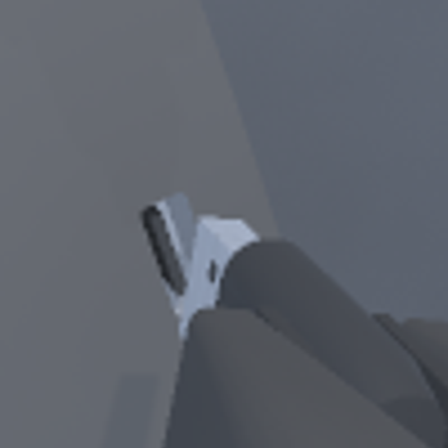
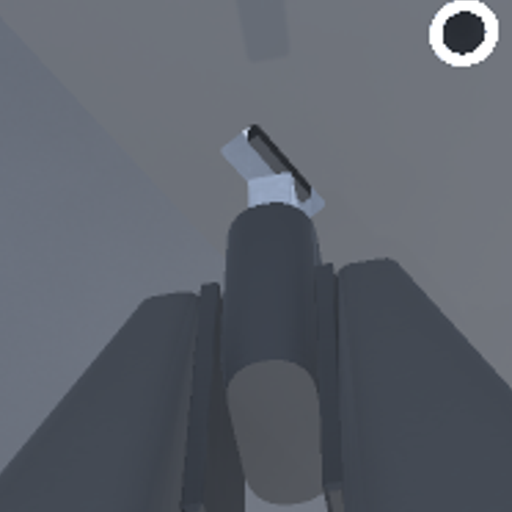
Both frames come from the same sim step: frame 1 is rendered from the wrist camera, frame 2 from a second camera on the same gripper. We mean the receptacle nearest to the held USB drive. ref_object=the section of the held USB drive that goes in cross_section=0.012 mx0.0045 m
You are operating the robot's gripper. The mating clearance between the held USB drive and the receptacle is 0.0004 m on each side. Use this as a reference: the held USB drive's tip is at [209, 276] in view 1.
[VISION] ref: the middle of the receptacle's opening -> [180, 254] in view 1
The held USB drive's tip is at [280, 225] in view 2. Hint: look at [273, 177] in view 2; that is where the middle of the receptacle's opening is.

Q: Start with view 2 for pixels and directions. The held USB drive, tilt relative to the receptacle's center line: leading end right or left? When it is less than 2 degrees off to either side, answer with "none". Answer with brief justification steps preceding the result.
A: Leading end at [280, 225]
30 mm back along its center line: [280, 370]
If it were straight, that would be at [280, 370]
The difference has a component of 0.0 px left
At about 10.94 px/mm, that's 0.0 / 10.94 = 0.0 mm
Its tail end leans asin(0.0 / 30) = 0° that way
Answer: none
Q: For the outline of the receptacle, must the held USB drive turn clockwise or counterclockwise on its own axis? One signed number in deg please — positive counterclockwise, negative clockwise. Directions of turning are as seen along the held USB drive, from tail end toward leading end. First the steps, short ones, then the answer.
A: Across its leading end, its midline runs from [259, 229] to [301, 222]
Matched to the receptacle, that would run from [264, 237] to [296, 213]
So it's rolled about 29° clockwise
Answer: 29
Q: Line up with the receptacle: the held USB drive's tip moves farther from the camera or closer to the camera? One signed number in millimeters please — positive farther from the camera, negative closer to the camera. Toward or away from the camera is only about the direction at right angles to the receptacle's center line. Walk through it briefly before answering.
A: View 2: leading end at [280, 225], receptacle at [273, 177]
View 1: leading end at [209, 276], receptacle at [180, 254]
Let g be the gap along the axis, d the offset away from view 2's camera, and s the offset to the right in view 2
s ≈ 0.8 mm
In view 2 it looks 5.0 mm out along the axis: 0.41 g + 0.91 d = 5.0
In view 1 it looks 3.4 mm out along the axis: 0.48 g - 0.45 d - 0.75 s = 3.4
Solving: g = 9.5 mm, d = 1.2 mm
Answer: -1.2
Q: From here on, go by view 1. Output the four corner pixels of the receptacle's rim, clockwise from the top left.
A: [138, 211], [184, 190], [220, 296], [176, 317]
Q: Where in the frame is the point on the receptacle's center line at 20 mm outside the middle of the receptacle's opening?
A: [250, 335]
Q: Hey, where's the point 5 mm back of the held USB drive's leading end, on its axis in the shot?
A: [227, 297]
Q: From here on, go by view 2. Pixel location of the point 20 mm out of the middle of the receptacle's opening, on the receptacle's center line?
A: [272, 260]
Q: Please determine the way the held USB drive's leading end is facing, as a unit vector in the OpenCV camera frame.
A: [0.02, -0.55, 0.83]
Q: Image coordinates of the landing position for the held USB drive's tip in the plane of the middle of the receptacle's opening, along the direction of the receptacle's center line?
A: [280, 188]
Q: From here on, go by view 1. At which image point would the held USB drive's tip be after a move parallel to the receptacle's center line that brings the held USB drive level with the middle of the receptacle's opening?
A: [178, 241]
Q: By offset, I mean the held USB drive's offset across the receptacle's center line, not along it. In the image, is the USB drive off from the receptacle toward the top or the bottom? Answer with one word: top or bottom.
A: top
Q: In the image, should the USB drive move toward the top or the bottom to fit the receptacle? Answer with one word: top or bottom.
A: bottom
